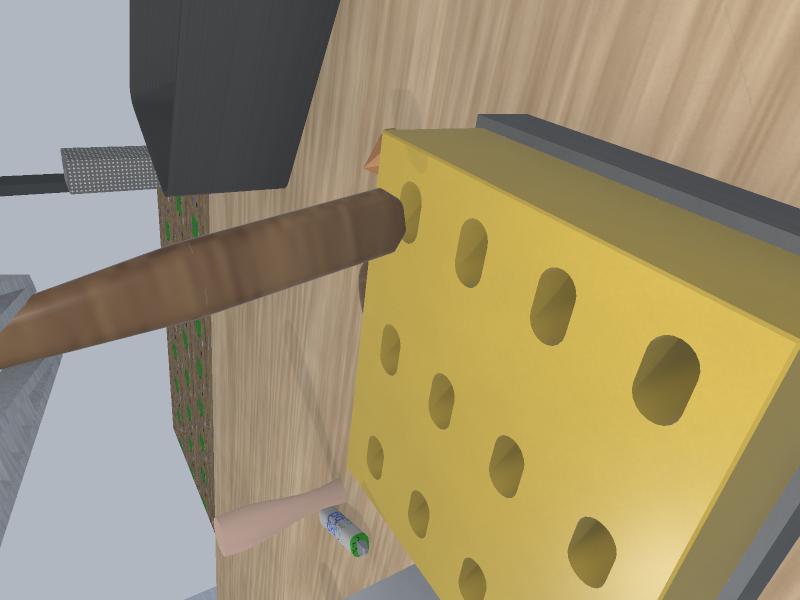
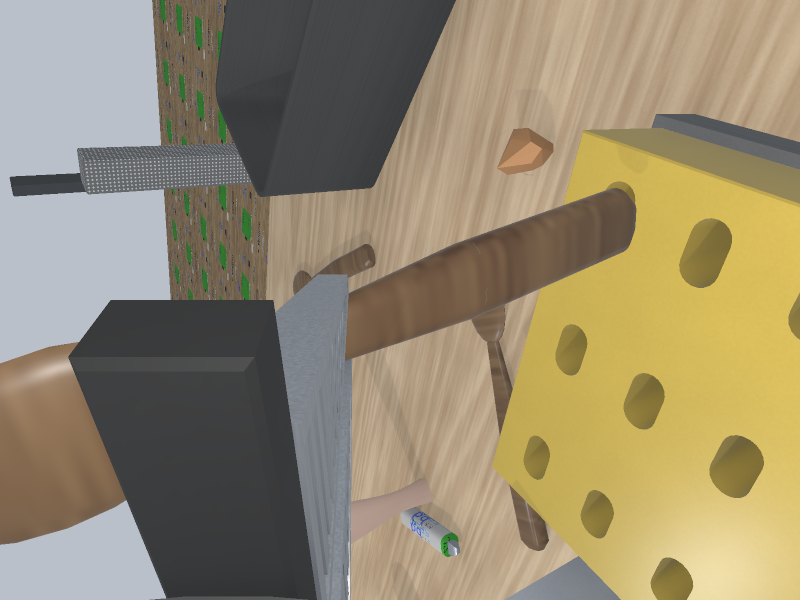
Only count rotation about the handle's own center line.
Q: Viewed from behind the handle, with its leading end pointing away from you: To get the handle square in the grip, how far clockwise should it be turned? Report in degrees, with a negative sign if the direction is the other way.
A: 11

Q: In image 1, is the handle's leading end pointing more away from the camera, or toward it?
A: Away

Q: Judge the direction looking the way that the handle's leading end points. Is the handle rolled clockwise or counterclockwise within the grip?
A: Counterclockwise
